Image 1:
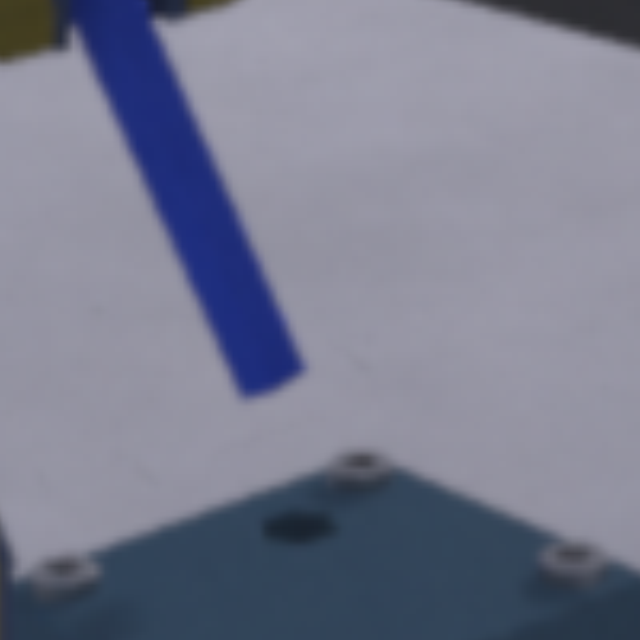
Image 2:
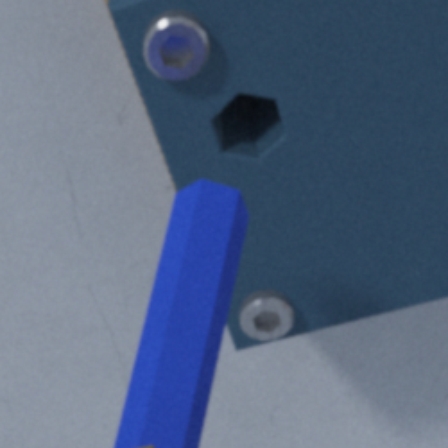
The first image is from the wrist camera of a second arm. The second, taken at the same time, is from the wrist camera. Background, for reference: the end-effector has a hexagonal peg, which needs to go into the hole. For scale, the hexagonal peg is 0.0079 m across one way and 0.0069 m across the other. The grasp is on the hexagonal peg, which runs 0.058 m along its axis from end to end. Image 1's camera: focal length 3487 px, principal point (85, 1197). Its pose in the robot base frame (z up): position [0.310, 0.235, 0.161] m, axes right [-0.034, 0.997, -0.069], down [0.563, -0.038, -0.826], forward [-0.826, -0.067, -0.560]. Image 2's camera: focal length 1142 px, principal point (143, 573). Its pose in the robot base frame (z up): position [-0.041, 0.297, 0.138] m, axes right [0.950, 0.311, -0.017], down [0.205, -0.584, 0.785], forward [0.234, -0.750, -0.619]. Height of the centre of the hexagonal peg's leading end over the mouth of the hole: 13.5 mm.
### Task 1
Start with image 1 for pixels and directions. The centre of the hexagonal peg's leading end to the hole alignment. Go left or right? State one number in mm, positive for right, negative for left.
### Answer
1.9

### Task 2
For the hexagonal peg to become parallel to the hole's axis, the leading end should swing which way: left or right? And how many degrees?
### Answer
21° left

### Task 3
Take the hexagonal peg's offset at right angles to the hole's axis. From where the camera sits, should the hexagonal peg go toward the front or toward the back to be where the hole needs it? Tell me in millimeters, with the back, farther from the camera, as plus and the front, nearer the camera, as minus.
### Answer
-3.8 mm

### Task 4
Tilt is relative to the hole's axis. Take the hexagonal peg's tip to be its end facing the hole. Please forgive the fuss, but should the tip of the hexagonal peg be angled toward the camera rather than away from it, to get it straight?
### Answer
No

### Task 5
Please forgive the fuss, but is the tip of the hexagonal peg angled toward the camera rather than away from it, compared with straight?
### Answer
Yes
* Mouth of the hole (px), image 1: (298, 526)
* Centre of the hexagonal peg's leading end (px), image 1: (273, 381)
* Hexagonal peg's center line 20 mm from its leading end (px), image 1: (188, 191)
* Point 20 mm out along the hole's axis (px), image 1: (290, 330)
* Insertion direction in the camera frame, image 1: [0.07, 0.83, 0.56]
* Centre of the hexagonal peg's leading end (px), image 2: (212, 204)
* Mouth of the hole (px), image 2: (248, 127)
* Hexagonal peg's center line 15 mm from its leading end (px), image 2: (183, 330)
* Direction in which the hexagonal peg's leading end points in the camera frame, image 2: [0.21, -0.92, 0.32]
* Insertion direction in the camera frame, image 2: [0.02, -0.79, 0.62]
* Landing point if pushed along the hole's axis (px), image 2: (210, 132)
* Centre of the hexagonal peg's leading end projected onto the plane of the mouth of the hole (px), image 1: (278, 511)
